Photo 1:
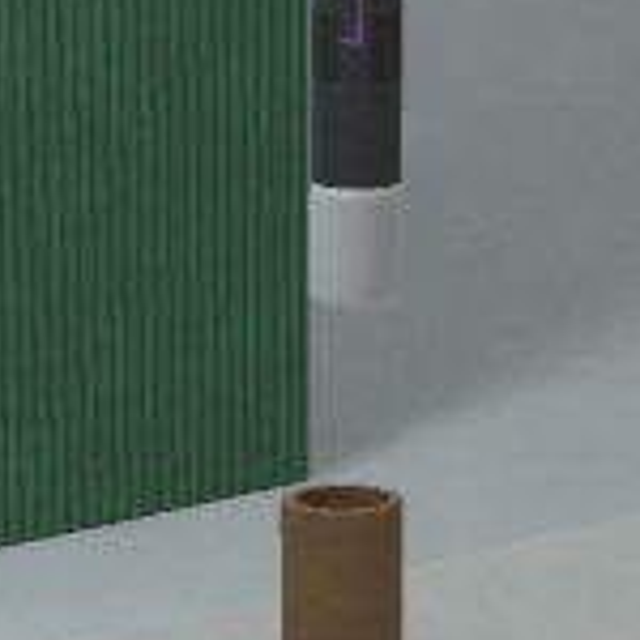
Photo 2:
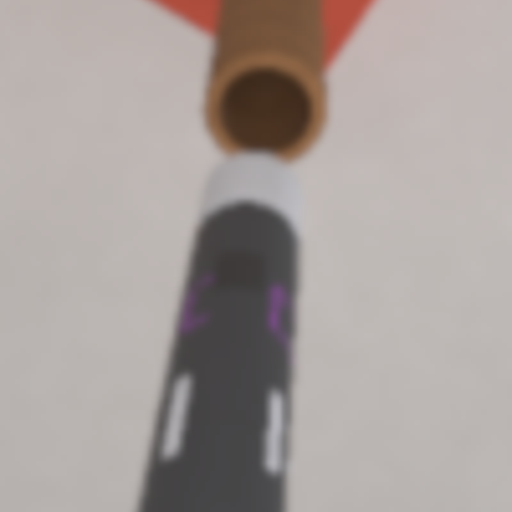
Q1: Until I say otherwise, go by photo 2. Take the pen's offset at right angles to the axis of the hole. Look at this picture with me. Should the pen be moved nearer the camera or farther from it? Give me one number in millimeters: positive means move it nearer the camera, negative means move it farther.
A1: +1.3 mm
